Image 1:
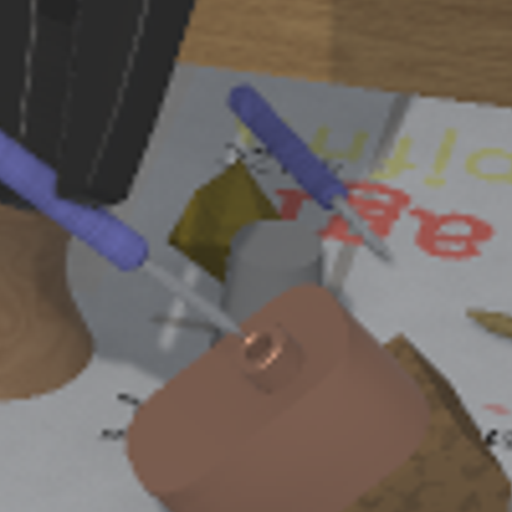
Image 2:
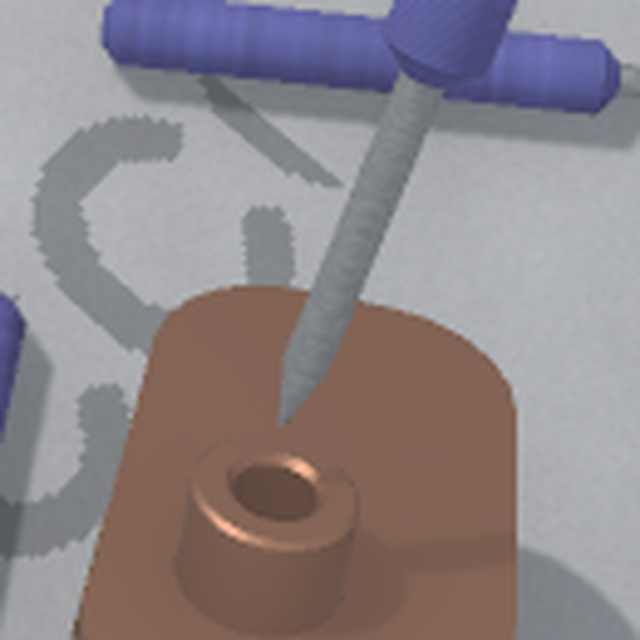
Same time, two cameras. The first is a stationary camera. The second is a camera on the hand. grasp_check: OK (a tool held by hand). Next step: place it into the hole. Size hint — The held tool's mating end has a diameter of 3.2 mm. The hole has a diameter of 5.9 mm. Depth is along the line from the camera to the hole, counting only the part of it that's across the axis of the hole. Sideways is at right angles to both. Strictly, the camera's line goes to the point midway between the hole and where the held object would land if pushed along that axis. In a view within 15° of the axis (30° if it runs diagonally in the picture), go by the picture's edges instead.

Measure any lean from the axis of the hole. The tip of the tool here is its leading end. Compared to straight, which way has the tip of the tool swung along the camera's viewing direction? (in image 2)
Toward the camera

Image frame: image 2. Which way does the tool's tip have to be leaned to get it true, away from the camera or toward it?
Away

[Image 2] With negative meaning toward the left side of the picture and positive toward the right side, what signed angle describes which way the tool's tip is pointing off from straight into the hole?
-10°
